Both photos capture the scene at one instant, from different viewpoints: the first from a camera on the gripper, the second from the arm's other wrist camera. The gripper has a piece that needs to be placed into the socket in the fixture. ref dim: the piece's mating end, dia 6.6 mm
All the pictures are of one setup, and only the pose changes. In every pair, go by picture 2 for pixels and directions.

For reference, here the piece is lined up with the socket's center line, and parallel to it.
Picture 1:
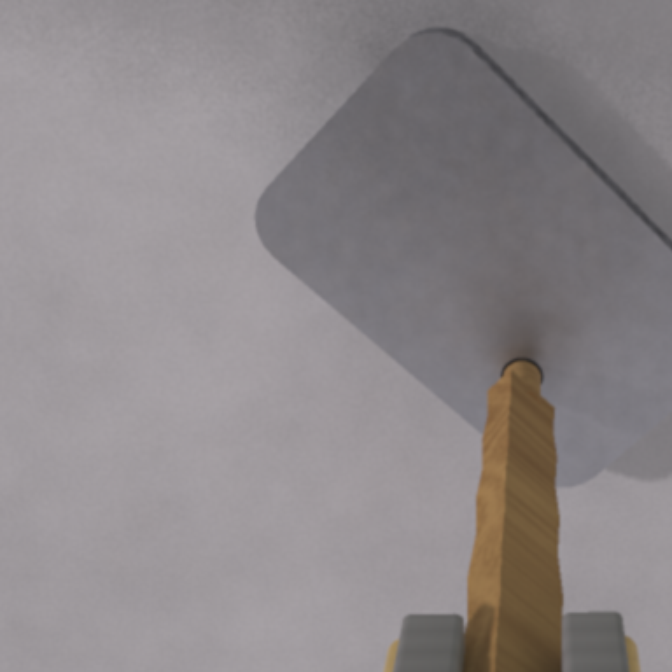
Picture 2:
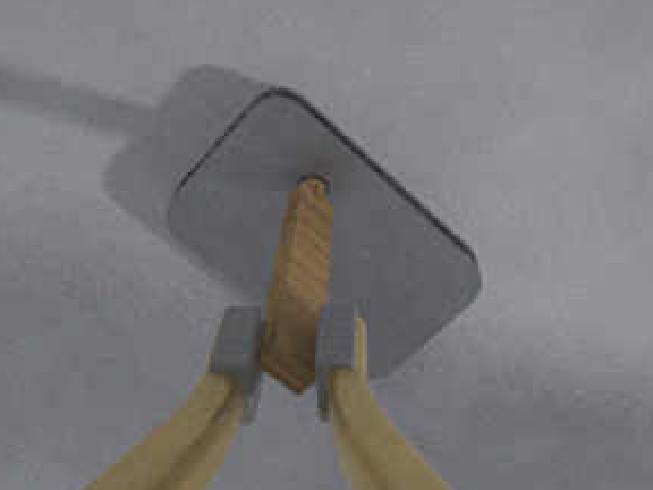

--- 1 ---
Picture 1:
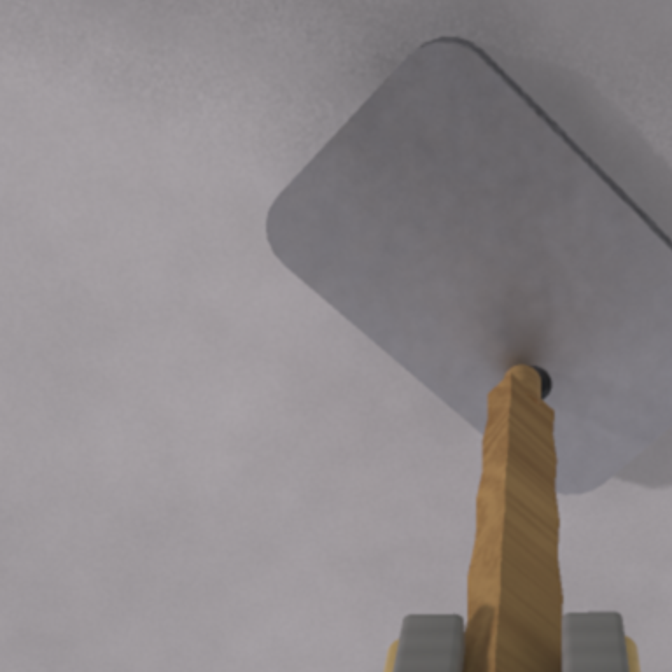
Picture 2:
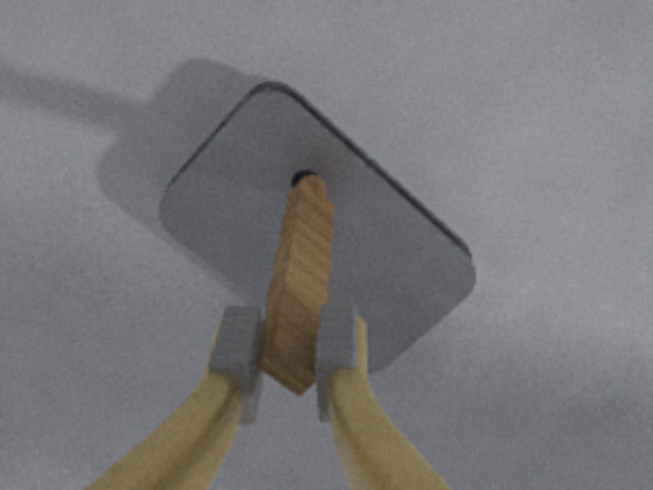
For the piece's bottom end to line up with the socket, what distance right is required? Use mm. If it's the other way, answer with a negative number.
-1.7
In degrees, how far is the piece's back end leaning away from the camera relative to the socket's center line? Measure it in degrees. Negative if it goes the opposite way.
0
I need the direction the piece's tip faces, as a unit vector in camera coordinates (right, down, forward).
[-0.03, -0.50, 0.87]

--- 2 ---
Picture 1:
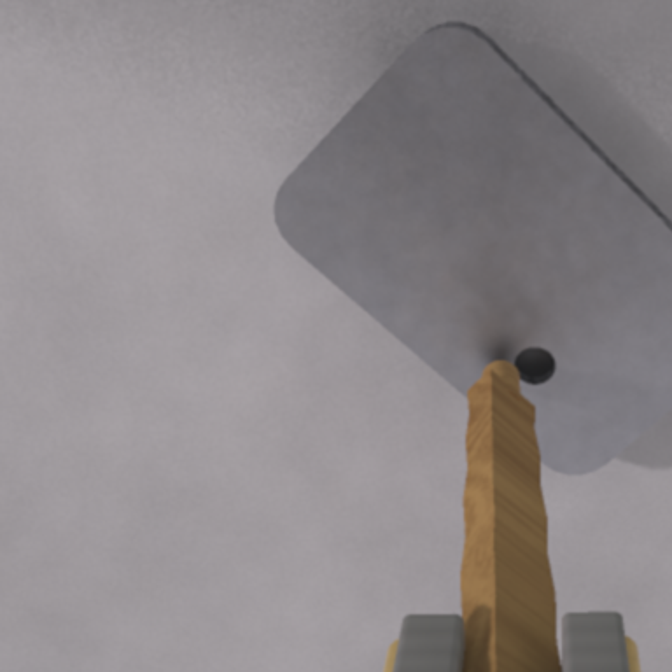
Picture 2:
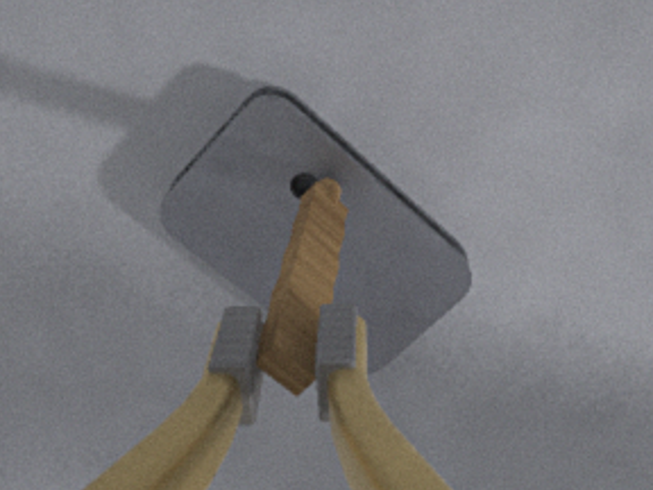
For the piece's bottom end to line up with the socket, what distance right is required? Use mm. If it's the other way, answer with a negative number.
-5.9
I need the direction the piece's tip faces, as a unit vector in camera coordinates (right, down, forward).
[0.02, -0.49, 0.87]

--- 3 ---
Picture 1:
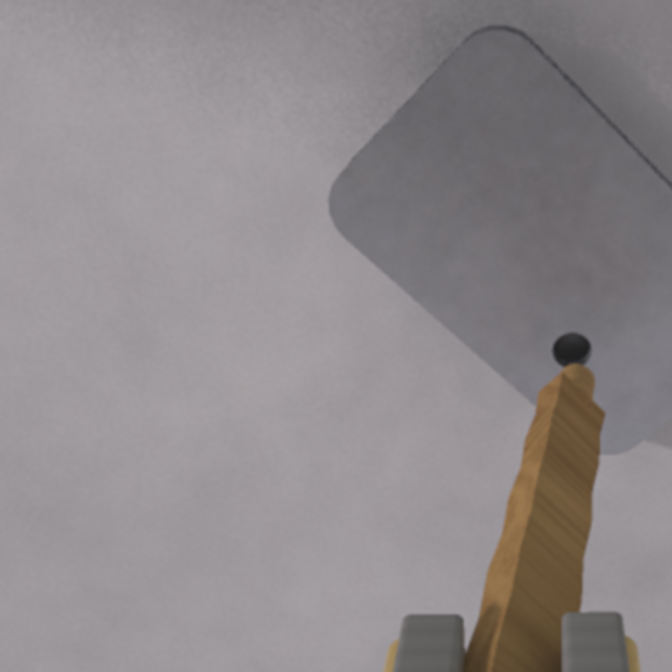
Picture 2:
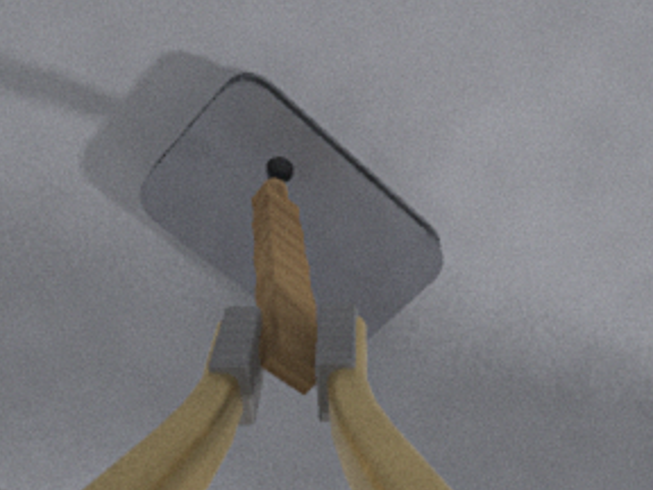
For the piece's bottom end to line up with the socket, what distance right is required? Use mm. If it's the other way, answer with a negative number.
0.2
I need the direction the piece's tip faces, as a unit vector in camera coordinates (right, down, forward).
[-0.16, -0.48, 0.86]

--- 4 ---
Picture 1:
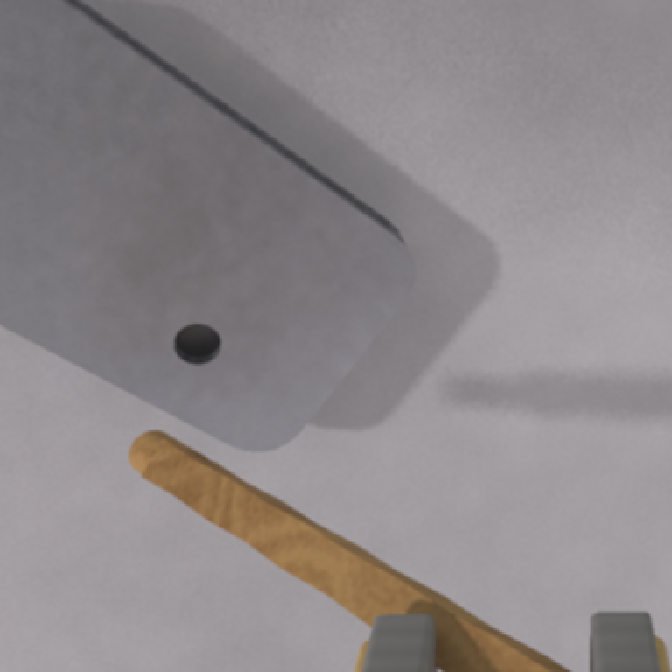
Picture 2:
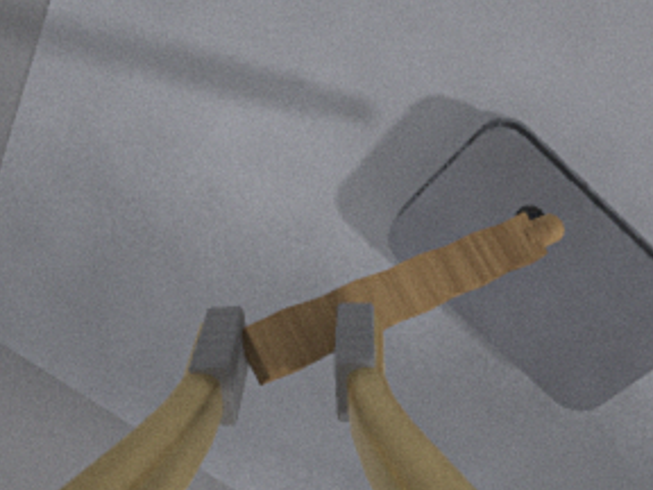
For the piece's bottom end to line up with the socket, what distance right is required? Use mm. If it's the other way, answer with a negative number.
-5.8
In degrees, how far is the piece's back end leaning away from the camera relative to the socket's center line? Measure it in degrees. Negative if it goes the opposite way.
5
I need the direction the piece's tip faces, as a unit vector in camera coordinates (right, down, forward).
[0.76, -0.32, 0.57]
